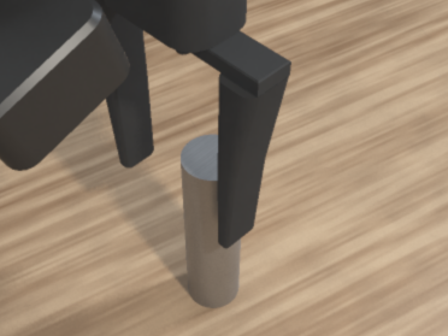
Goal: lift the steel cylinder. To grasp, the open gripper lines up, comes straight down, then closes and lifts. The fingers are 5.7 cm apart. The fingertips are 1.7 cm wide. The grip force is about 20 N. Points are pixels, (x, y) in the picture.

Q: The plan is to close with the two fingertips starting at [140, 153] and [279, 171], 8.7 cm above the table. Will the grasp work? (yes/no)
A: yes
